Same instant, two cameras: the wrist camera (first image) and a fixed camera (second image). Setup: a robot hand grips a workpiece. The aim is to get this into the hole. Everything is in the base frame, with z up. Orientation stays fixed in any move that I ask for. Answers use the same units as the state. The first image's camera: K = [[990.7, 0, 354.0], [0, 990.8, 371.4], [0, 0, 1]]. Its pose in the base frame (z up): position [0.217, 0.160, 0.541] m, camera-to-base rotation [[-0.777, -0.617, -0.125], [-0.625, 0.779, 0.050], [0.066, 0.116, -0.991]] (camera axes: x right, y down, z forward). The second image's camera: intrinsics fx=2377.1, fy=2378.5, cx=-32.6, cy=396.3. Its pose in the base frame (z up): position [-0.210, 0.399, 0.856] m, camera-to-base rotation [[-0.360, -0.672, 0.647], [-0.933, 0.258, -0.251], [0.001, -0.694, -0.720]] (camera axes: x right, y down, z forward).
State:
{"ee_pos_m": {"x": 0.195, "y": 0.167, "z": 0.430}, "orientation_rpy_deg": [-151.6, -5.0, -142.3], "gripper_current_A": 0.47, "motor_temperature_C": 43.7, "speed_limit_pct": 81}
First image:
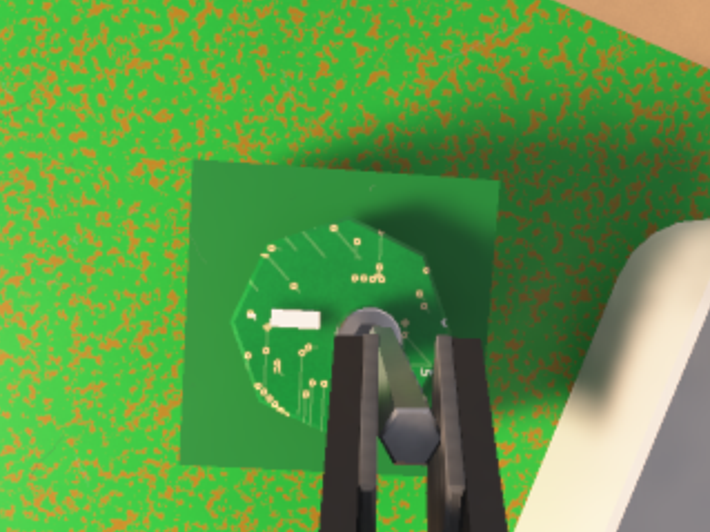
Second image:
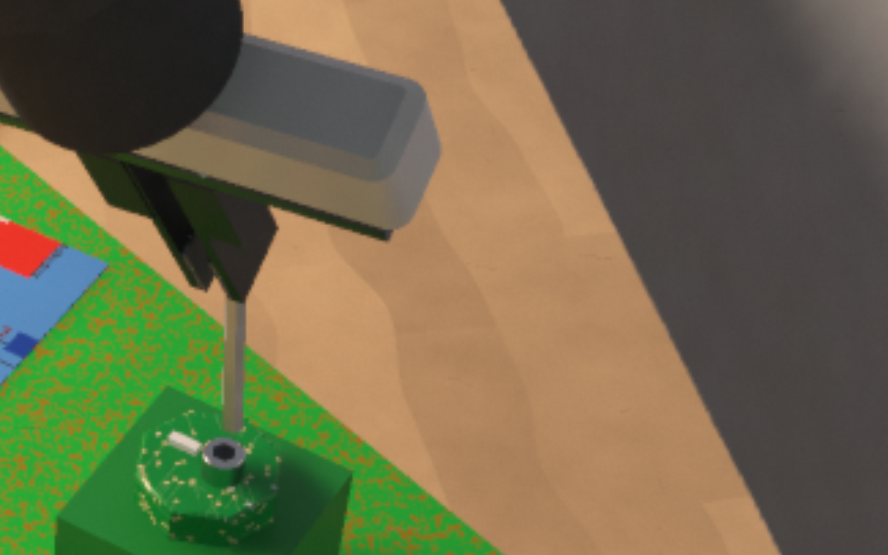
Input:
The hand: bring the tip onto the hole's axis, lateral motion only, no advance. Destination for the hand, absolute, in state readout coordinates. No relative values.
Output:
{"x": 0.196, "y": 0.168, "z": 0.430}
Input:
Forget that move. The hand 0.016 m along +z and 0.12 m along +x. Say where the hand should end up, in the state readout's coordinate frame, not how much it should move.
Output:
{"x": 0.315, "y": 0.167, "z": 0.446}
